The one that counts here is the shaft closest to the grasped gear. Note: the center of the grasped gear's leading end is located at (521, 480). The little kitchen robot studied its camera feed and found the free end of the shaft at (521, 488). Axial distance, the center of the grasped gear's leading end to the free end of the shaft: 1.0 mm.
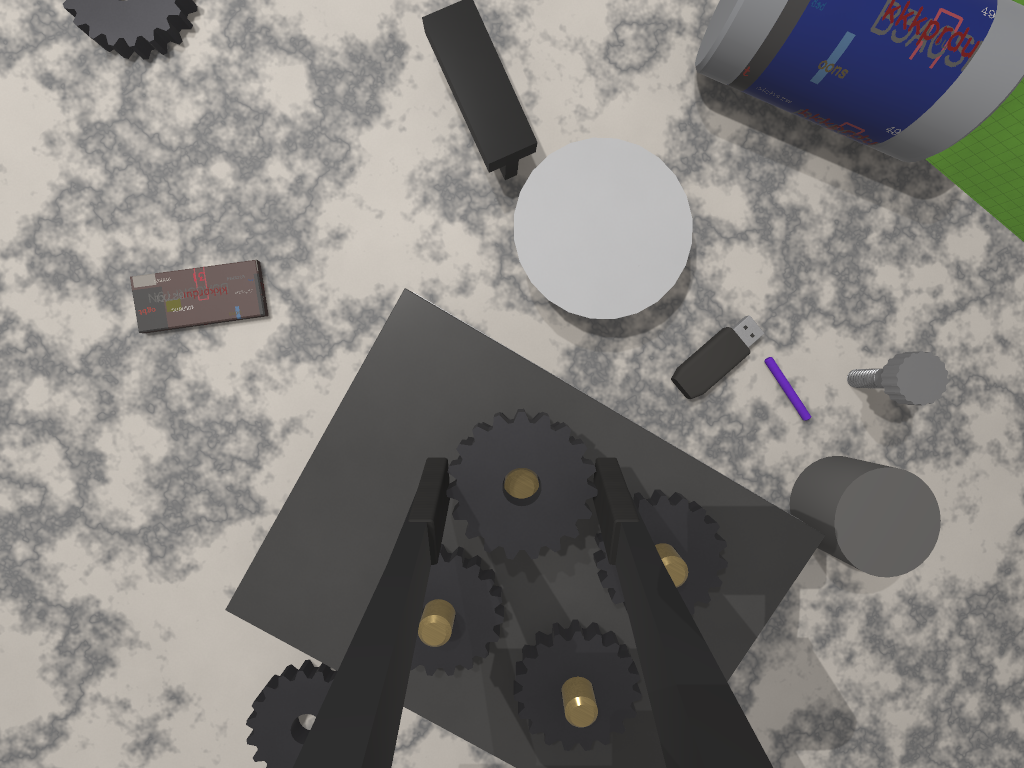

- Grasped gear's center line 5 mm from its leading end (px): (521, 484)
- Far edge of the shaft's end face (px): (522, 500)
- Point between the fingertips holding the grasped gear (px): (521, 477)
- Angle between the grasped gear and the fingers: 20°
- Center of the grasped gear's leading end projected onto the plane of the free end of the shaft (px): (521, 479)
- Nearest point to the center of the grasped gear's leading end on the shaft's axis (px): (521, 489)
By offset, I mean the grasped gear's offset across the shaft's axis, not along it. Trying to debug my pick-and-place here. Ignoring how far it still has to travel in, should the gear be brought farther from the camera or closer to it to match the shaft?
Farther
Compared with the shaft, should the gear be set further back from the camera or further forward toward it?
Further back
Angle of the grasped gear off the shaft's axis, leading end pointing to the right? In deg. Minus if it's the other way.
0
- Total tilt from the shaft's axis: 0°
